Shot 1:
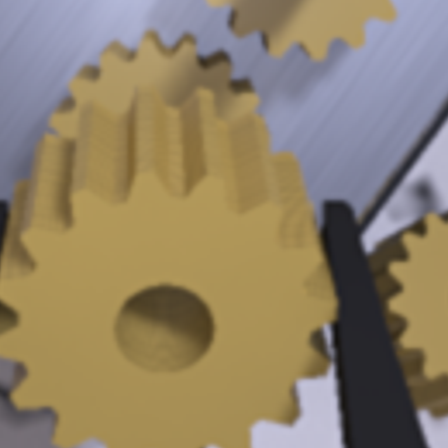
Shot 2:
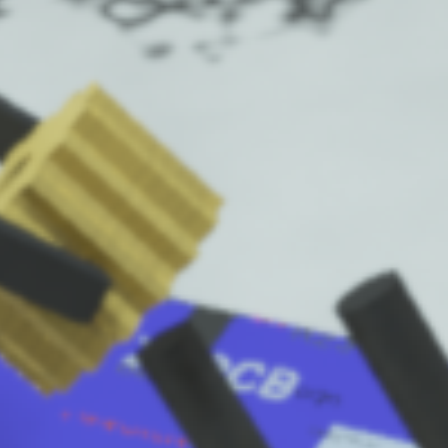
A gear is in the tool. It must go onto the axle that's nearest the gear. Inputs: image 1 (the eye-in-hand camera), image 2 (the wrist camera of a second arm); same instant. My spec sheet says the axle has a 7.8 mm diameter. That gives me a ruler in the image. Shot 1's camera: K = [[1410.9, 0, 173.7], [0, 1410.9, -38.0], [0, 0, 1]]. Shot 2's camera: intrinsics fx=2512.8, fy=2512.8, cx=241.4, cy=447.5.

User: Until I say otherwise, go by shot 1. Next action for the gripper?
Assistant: Tilt the gear's rear end 15.9° toward the top of the picture, pivoting on its leading end. Move the gear 1.3 mm left. Then guide it straight on.
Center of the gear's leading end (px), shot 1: (161, 224)
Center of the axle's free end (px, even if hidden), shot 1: (149, 213)
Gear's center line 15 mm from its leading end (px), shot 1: (163, 304)
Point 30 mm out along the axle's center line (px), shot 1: (139, 285)
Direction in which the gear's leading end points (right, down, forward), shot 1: [-0.02, -0.29, 0.96]
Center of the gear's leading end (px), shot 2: (133, 296)
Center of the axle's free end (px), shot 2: (163, 339)
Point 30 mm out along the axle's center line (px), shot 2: (21, 114)
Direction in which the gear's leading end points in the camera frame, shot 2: [0.72, 0.64, 0.26]
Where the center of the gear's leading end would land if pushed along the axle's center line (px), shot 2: (163, 343)
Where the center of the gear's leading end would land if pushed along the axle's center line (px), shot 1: (162, 211)
